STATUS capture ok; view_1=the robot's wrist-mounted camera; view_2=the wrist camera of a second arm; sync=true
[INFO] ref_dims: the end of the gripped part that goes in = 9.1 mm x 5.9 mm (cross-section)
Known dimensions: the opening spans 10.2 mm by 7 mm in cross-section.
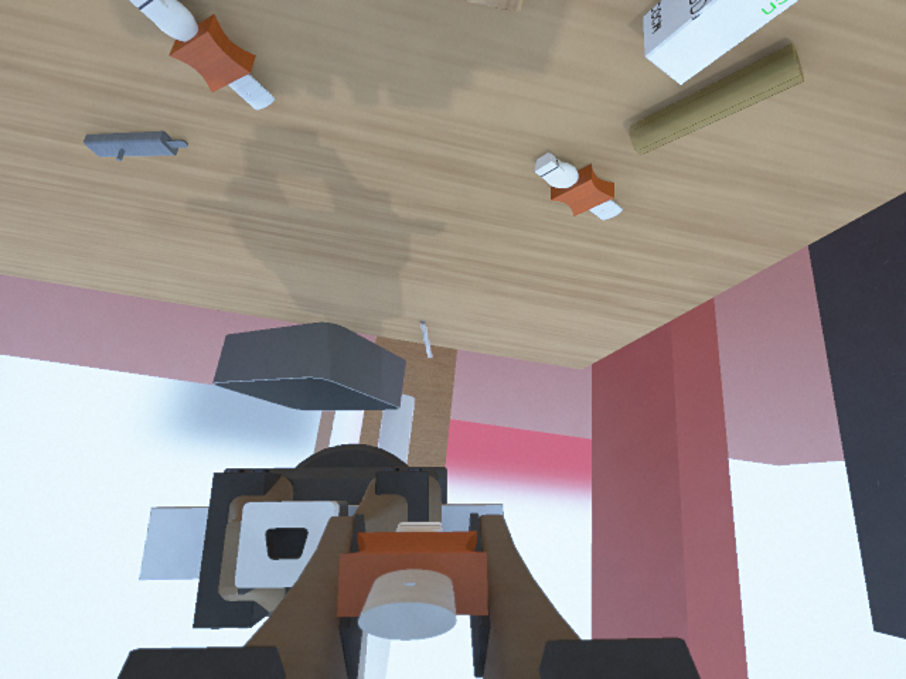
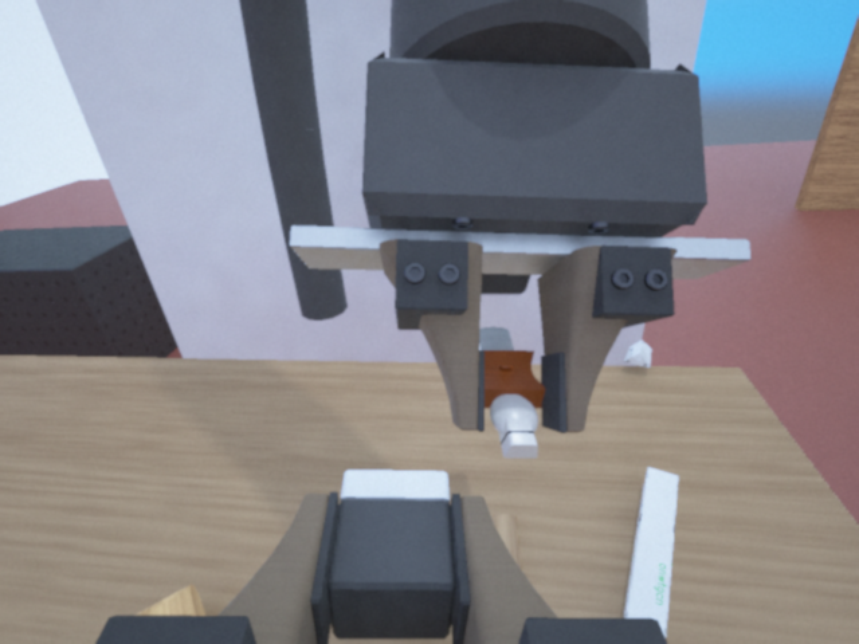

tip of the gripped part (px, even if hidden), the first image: (420, 536)
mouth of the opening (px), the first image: (285, 543)
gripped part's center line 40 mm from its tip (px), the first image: (411, 596)
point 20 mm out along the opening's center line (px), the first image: (258, 553)
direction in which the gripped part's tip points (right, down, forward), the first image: [-0.02, 0.22, 0.98]
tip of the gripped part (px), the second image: (522, 451)
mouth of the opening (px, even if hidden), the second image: (395, 499)
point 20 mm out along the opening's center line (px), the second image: (398, 432)
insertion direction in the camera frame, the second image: [0.01, 0.52, -0.85]
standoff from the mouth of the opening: 16.6 mm
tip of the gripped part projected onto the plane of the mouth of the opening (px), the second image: (537, 508)
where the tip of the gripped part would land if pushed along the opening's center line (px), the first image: (420, 531)

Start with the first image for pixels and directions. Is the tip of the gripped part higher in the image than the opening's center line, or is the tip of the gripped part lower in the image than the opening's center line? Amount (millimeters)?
higher, 2.7 mm

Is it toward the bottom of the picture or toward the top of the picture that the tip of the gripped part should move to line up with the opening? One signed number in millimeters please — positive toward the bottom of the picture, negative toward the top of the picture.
2.7

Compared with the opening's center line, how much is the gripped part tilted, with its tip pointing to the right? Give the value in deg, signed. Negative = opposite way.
1

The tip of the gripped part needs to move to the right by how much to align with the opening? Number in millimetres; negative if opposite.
-32.0

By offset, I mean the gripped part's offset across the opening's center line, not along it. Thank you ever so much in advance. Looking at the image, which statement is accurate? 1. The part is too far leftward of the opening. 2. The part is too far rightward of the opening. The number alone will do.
2

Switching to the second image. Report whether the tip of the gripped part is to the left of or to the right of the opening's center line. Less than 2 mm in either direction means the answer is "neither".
right
